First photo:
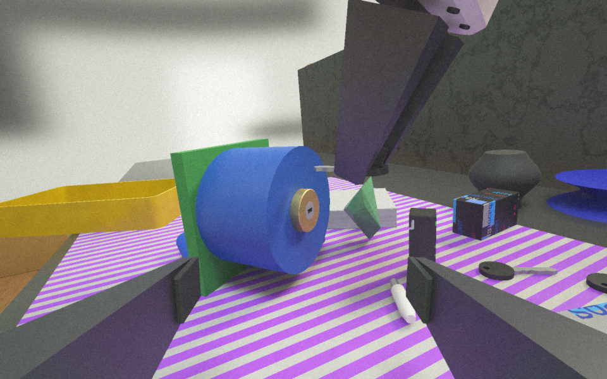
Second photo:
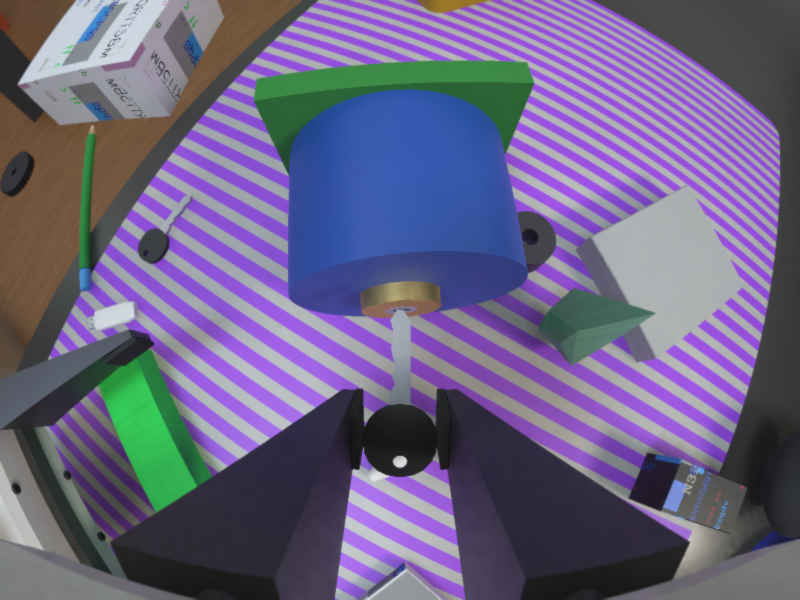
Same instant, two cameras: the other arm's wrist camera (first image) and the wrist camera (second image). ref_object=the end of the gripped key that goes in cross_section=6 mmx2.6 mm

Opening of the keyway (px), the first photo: (309, 210)
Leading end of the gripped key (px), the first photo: (314, 168)
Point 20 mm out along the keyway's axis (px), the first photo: (337, 212)
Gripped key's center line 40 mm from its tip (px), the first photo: (373, 170)
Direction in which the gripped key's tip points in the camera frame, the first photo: [-0.83, -0.06, 0.56]
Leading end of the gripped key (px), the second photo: (399, 311)
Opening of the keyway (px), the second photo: (401, 310)
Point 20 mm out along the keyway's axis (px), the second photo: (406, 364)
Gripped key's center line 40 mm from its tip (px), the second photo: (399, 448)
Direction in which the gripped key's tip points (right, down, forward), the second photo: [0.00, -0.97, 0.23]
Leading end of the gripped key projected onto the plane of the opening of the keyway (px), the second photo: (398, 290)
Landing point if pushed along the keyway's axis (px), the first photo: (305, 168)
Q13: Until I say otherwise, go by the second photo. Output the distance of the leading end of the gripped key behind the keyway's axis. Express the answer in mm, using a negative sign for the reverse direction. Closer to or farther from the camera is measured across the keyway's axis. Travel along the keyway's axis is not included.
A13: -29
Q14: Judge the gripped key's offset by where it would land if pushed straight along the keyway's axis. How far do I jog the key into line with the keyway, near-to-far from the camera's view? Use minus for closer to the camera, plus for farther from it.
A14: +29 mm
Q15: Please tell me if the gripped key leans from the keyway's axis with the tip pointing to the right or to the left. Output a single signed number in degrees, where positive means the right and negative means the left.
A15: 5
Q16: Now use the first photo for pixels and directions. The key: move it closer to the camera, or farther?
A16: Farther
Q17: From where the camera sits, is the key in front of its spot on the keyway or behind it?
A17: in front
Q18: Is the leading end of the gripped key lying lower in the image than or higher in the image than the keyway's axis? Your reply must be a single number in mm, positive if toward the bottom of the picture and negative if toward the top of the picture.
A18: -28
